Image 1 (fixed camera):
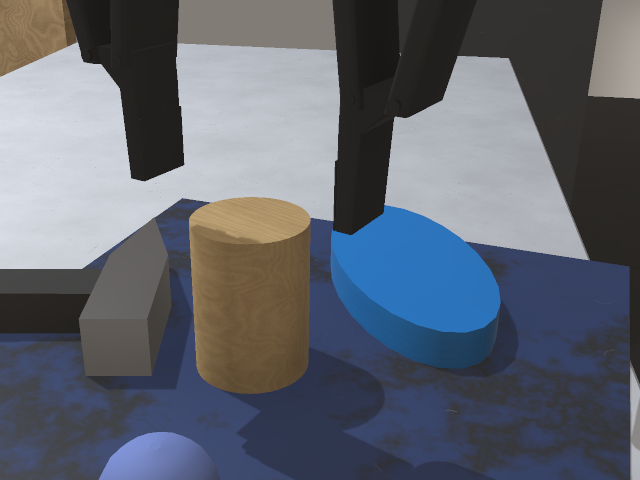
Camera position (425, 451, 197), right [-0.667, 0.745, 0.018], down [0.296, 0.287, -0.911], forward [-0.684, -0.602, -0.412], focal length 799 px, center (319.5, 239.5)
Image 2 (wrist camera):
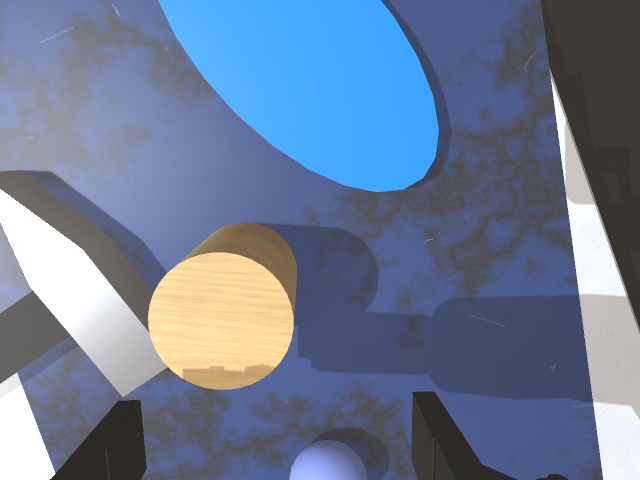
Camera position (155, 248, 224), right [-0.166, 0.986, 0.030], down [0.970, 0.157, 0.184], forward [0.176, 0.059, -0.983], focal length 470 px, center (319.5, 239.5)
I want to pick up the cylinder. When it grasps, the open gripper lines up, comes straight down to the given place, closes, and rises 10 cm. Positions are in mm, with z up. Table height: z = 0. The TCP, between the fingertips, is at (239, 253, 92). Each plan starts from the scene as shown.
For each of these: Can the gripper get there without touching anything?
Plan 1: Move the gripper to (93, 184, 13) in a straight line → No
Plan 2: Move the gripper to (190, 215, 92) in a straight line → Yes
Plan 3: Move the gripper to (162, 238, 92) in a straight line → Yes
